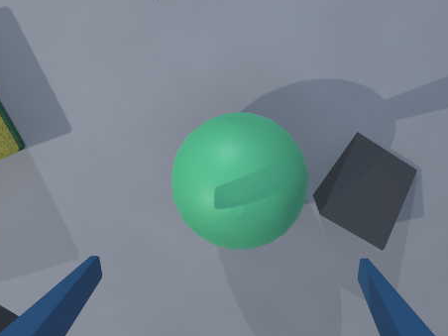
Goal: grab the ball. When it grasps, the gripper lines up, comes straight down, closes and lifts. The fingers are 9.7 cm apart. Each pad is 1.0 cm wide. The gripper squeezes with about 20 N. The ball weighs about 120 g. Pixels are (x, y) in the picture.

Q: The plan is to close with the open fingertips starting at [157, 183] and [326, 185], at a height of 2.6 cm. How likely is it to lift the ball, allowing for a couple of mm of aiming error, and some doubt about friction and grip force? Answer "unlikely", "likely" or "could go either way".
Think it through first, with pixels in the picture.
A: Way in: clear.
The fingers overlap it by 4.7 cm from their tips.
Width at the pads: 7.2 cm
Once gripped, the pads press on it head-on.
Weight: about 120 g
Center of mass: [240, 181], 0.5 cm horizontally from the middle of where it's gripped
The pads can hold that.
Answer: likely
